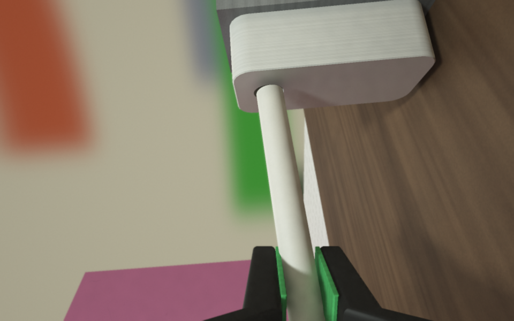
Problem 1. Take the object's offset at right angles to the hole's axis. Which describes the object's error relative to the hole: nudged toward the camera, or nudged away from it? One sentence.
It's nudged toward the camera.

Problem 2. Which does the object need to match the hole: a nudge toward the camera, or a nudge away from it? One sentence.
It needs a nudge away from the camera.

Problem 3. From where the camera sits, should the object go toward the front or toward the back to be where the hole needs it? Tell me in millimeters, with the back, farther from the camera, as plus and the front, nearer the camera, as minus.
+4.1 mm

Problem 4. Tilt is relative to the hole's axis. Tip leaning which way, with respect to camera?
Away from the camera.

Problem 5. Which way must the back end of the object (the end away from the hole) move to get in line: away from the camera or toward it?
Away from the camera

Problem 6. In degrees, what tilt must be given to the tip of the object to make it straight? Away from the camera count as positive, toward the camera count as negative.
-9°

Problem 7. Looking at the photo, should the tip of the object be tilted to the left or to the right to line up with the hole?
To the right.

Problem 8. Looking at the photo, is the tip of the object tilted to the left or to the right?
To the left.

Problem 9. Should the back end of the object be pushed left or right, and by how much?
Left, 3°
